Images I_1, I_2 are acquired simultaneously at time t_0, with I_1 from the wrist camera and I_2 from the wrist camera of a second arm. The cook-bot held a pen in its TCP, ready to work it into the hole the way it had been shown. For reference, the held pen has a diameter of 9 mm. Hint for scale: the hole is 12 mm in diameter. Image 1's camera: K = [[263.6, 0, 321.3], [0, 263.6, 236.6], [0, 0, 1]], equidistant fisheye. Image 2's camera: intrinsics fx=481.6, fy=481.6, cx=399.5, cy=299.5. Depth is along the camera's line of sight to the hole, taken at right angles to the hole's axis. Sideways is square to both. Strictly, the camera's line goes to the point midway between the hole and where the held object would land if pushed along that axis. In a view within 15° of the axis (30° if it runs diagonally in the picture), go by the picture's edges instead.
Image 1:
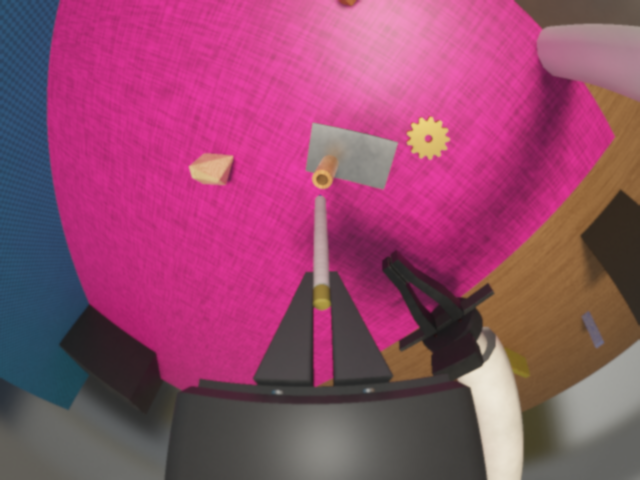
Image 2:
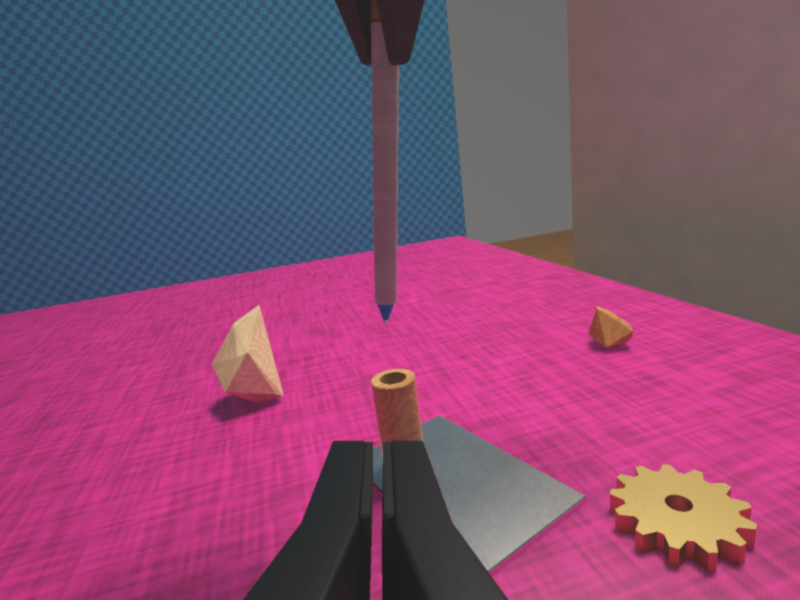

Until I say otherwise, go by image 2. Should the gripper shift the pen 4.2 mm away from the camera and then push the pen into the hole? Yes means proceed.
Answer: No. Tilt the pen's rear end 7.1 degrees left and 8.9 degrees away from the camera, pivoting on its leading end. Then make that move, and guide it straight in.

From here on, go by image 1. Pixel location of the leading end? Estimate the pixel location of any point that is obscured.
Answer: [320, 194]

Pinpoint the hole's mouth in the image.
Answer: [322, 179]

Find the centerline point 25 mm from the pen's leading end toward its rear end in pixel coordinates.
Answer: [320, 209]

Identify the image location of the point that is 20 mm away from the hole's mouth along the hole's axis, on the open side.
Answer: [317, 188]

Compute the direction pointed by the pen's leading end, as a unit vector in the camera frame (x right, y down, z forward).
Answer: [-0.01, -0.59, 0.81]

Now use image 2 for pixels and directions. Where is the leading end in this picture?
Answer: [385, 324]

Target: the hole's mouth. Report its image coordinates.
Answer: [392, 378]

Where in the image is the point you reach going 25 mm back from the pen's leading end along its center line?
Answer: [385, 267]

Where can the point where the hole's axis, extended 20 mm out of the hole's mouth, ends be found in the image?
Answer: [386, 335]

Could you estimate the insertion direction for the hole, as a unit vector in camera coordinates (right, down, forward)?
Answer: [0.12, 0.95, 0.28]

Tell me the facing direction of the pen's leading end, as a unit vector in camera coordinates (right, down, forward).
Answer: [-0.01, 0.91, 0.42]

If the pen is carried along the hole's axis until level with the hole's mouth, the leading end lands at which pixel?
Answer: [393, 382]

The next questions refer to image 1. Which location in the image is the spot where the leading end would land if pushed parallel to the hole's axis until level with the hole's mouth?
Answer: [325, 182]

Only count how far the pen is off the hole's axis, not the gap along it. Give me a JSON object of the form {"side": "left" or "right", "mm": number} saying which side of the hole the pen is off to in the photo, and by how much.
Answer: {"side": "right", "mm": 4.0}

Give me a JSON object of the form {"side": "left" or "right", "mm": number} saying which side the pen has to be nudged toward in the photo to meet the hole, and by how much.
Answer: {"side": "left", "mm": 4.0}
